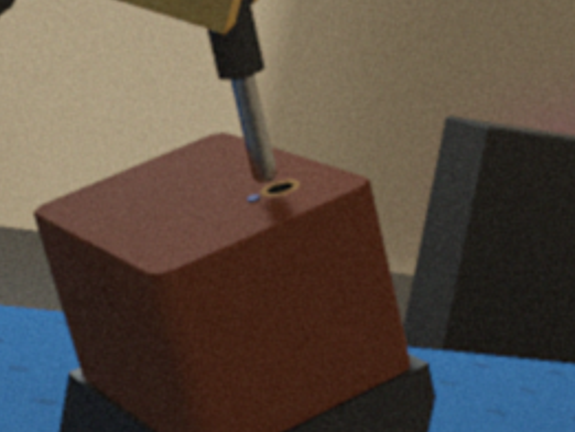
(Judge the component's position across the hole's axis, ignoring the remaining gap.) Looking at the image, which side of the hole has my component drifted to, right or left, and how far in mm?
Left, 1.9 mm

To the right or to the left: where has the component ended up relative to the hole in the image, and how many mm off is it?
To the left, 1.9 mm

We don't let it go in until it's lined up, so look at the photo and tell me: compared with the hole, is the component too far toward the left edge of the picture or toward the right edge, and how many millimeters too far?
Toward the left edge, 1.9 mm
